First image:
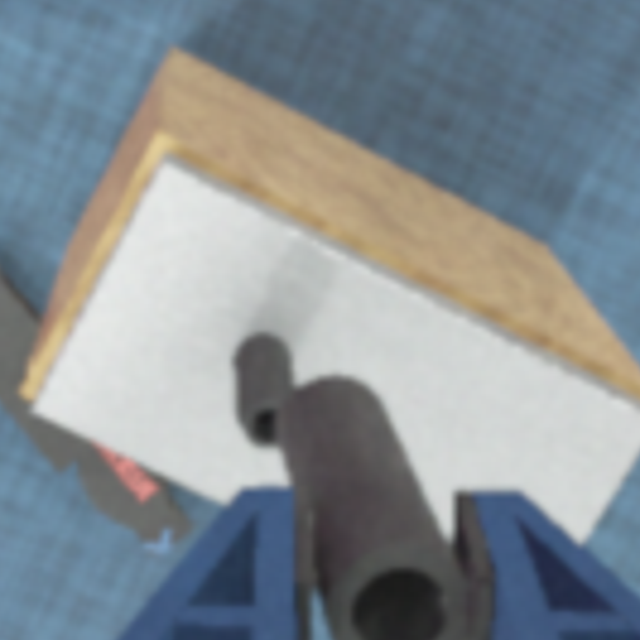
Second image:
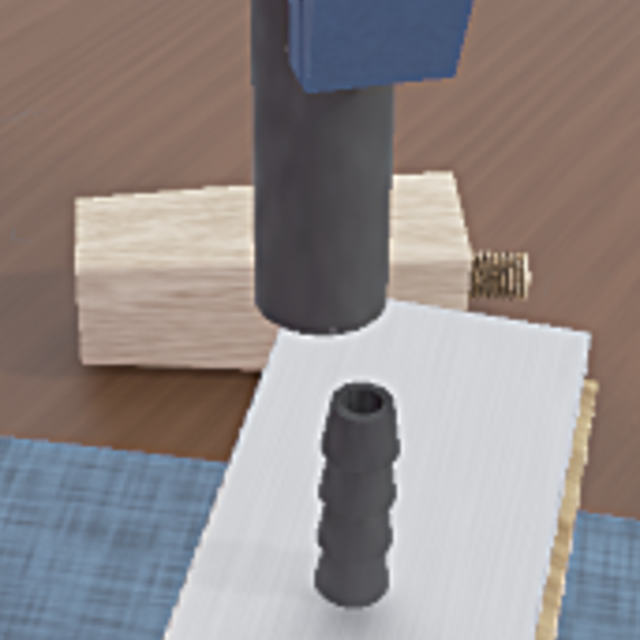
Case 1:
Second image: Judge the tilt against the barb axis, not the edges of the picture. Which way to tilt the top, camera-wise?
Toward the camera.

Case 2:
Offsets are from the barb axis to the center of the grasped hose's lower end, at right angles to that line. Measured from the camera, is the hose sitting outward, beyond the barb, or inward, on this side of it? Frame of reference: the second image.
Outward

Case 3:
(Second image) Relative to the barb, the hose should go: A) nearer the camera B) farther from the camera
A

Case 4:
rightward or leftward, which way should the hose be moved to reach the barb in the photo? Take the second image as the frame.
rightward

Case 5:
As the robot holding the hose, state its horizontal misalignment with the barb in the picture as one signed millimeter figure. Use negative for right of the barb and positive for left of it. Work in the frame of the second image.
+3.6 mm
